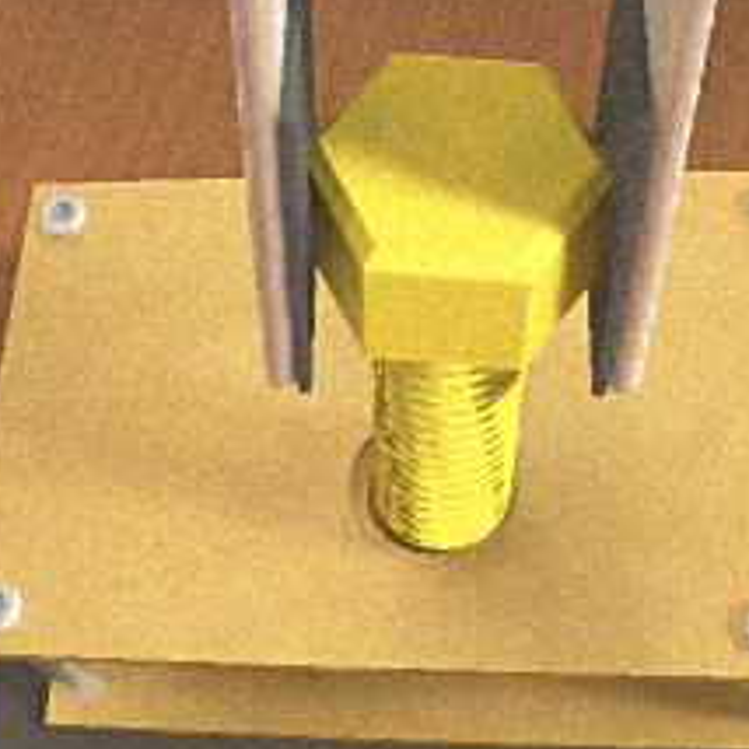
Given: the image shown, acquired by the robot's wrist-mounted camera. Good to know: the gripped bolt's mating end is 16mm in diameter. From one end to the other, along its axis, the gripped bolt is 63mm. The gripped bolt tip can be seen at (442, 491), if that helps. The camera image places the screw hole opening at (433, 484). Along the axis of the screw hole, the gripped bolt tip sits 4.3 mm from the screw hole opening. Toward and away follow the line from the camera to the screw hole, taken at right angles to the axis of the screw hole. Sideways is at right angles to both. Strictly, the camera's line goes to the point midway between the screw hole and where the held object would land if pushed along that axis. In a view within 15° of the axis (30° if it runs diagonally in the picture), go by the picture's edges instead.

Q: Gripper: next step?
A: Tilt the gripped bolt's upper end 13° to the left, pivoting on its bottom. Move the gripped bolt 1 mm to the left and 3 mm away from the viewer. Then guide it straight in.
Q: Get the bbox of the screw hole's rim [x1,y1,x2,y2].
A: [363, 419, 503, 550]
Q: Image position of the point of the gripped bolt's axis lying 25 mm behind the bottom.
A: (447, 377)
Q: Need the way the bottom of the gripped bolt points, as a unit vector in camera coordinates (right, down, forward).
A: [-0.03, 0.49, 0.87]
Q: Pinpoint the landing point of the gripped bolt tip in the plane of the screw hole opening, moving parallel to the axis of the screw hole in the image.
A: (448, 504)
